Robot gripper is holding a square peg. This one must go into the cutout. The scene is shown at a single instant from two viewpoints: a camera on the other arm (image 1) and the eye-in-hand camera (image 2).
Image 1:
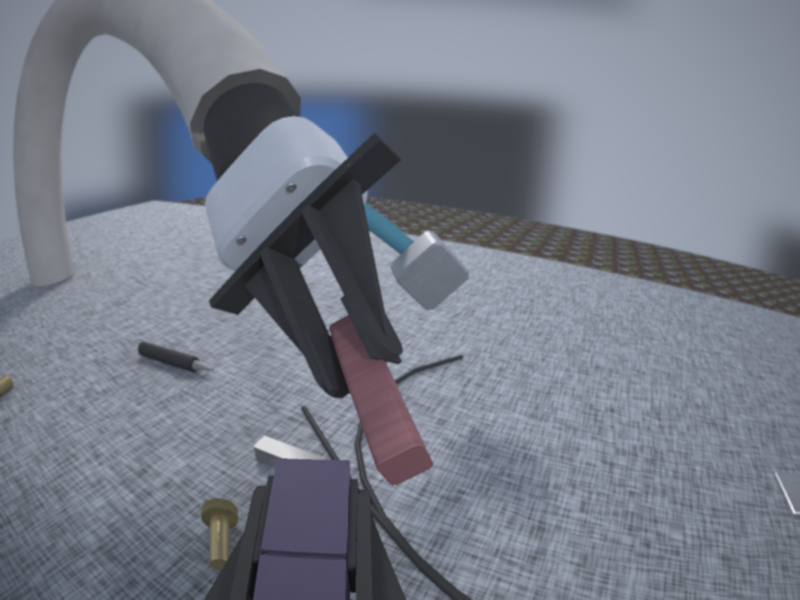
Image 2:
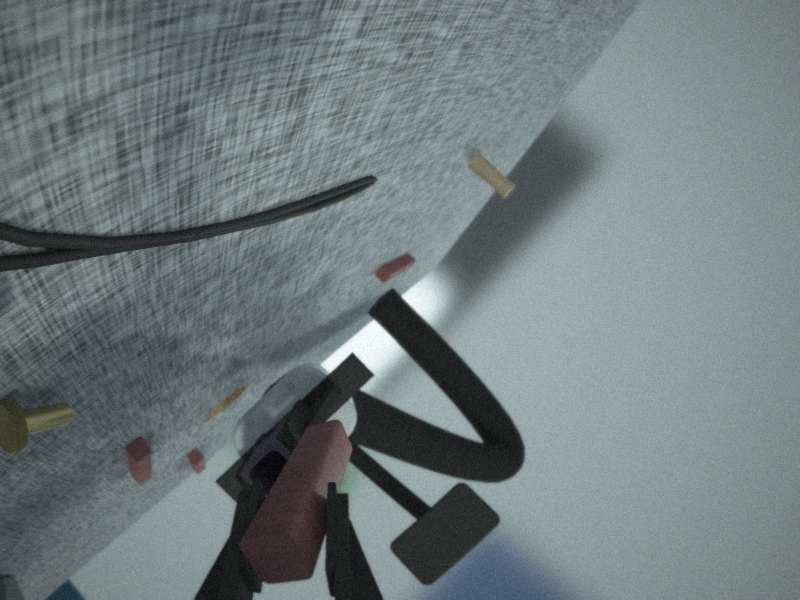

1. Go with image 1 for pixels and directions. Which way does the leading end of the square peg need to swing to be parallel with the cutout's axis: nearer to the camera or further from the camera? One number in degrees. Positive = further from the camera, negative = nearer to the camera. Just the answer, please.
-1
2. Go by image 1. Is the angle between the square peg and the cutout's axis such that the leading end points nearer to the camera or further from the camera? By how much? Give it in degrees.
1° further
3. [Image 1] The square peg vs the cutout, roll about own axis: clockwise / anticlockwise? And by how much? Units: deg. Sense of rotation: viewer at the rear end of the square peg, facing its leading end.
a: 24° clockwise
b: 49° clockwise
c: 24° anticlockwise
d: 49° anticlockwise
a
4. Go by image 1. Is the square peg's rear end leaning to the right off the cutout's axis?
No
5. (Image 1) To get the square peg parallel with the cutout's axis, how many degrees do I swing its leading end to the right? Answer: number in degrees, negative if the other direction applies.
-16
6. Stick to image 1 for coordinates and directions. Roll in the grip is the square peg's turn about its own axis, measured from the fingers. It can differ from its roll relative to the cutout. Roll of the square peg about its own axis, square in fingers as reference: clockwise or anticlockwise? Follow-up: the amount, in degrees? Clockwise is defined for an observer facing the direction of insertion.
21° anticlockwise
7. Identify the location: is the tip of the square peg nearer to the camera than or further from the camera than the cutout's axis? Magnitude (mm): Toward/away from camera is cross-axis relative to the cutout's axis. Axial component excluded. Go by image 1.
4.6 mm nearer
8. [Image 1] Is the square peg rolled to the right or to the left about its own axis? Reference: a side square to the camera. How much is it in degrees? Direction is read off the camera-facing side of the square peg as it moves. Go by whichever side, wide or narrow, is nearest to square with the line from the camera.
8° left
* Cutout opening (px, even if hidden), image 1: [316, 479]
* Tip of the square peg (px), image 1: [405, 466]
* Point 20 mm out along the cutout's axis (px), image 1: [322, 431]
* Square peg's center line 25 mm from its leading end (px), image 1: [382, 409]
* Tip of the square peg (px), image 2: [328, 440]
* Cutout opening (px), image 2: [275, 476]
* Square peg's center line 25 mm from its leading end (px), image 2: [315, 470]
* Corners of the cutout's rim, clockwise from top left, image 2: [245, 474], [274, 446], [305, 477], [276, 504]
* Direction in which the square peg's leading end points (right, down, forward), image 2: [0.04, -0.12, 0.99]
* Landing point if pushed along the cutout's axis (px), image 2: [329, 438]
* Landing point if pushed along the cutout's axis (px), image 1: [406, 473]
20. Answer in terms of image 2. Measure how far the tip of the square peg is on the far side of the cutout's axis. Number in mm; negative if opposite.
-21.5
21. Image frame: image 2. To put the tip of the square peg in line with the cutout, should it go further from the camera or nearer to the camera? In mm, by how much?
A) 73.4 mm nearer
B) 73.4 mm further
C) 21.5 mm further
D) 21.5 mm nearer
C
